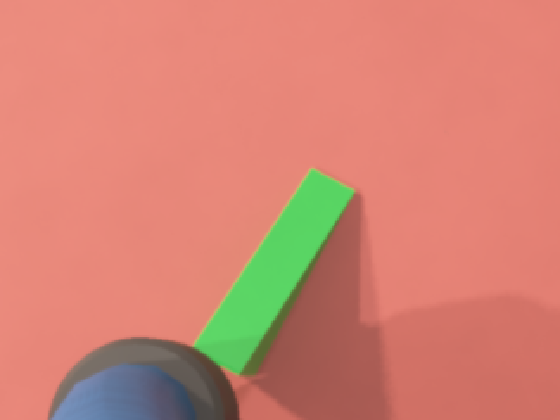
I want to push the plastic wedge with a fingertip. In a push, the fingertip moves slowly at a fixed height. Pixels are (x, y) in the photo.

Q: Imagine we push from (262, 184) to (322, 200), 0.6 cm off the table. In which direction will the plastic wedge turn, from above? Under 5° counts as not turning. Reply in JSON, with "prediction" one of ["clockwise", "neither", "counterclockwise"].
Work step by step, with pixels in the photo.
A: In the photo, it goes mostly right.
The center of mass is at (264, 295).
The push's line passes above the center of mass.
Pushing right, above the center of mass, turns it clockwise.
Answer: {"prediction": "clockwise"}
